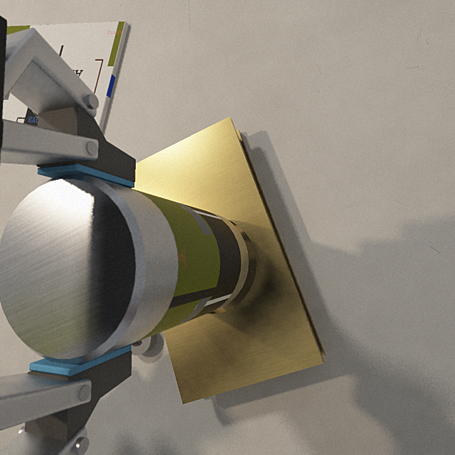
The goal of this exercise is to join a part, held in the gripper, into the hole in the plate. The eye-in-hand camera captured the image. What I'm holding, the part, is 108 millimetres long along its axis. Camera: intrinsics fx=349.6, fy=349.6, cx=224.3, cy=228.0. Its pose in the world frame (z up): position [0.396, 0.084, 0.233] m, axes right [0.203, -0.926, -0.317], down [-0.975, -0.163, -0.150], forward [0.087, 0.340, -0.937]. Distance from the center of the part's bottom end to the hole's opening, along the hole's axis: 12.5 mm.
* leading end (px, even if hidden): [202, 261]
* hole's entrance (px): [208, 264]
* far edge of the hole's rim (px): [166, 257]
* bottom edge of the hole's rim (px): [201, 313]
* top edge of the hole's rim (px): [216, 216]
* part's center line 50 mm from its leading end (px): [158, 263]
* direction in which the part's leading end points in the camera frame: [0.34, 0.07, 0.94]
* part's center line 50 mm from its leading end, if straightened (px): [161, 254]
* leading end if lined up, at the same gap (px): [201, 263]
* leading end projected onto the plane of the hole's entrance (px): [209, 262]
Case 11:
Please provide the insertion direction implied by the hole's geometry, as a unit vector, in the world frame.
[0.00, 0.00, -1.00]
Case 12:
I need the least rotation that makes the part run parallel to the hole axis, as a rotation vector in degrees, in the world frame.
[1, 5, 0]
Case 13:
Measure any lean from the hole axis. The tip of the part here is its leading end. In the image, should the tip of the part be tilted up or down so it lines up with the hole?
down
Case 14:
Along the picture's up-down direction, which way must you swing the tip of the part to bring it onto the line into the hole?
Downward
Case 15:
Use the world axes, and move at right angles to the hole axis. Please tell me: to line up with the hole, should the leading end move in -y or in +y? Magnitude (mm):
+y, 0.2 mm
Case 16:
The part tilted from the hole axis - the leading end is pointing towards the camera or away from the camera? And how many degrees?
towards, 0.9 degrees
